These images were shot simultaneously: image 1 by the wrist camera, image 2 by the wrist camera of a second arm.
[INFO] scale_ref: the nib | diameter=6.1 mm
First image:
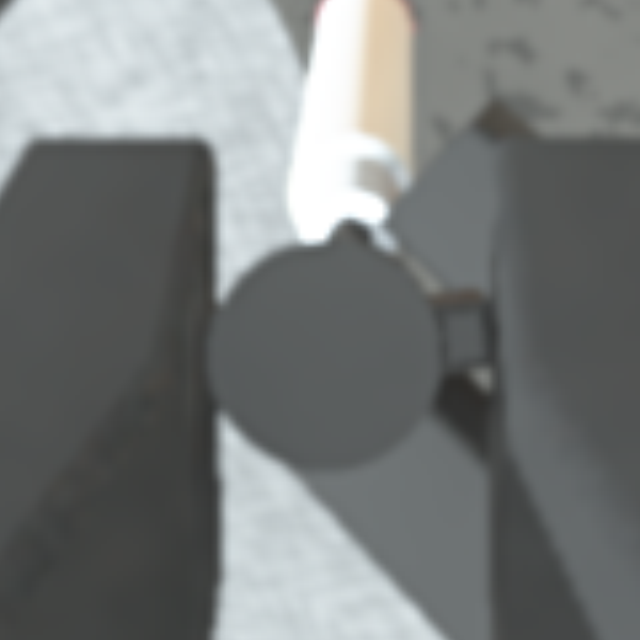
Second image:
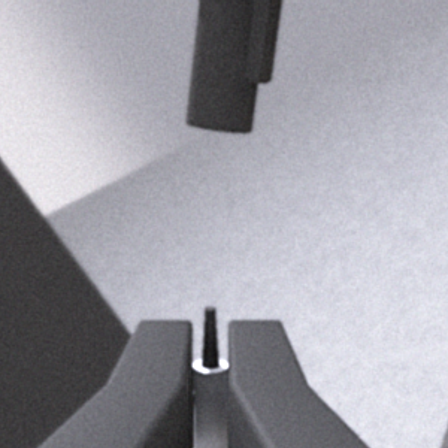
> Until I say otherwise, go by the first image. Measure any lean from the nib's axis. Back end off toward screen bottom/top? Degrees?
Toward screen top, 10°
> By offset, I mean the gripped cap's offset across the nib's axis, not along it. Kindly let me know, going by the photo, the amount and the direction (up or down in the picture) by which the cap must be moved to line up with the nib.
Down, 2 mm
